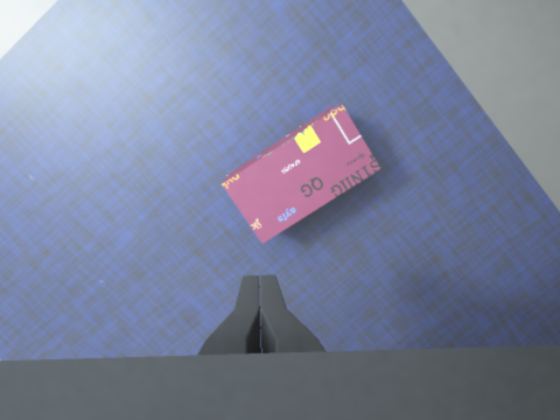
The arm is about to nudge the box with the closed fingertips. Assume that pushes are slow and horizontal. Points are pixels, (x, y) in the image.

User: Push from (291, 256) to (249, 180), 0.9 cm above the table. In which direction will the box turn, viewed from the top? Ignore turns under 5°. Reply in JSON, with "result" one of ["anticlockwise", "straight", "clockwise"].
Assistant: {"result": "clockwise"}
